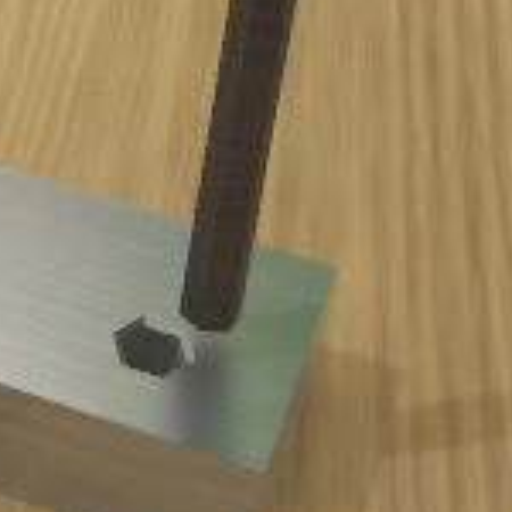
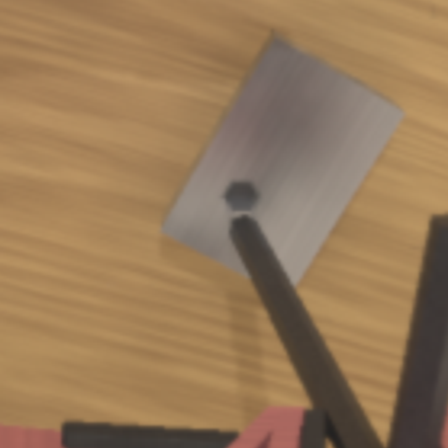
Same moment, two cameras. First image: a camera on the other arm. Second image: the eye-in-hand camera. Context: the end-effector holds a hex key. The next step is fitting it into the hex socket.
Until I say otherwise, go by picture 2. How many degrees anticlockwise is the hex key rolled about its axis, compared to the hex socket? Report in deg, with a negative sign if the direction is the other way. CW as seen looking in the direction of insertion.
23

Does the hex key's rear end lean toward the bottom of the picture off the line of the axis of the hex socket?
Yes

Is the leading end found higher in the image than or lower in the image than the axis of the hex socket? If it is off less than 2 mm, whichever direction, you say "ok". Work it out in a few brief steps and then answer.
Leading end at (242, 227), hex socket at (241, 198)
Gap along the axis ≈ 2.5 mm
Pushed straight in, it lands at (242, 223)
Its miss has a component of 24.8 px toward the bottom of the picture
Scale that way ≈ 6.09 px/mm
Offset = 24.8 / 6.09 = 4.1 mm
=> Lower

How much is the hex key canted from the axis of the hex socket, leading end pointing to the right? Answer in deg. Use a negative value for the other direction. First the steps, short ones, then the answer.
Leading end at (242, 227)
50 mm back along its center line: (314, 364)
If it were straight, that would be at (250, 344)
The difference has a component of 63.5 px to the right
At about 8.59 px/mm, that's 63.5 / 8.59 = 7.4 mm
Its rear end leans asin(7.4 / 50) = 9° that way, so its leading end points to the left
=> -9
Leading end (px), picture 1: (209, 317)
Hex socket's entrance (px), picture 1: (154, 346)
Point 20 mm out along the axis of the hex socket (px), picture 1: (184, 142)
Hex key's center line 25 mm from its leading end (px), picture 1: (258, 25)
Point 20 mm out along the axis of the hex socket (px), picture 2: (243, 233)
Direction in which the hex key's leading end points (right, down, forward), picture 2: [-0.27, -0.49, 0.83]
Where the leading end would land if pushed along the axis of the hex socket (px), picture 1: (205, 341)
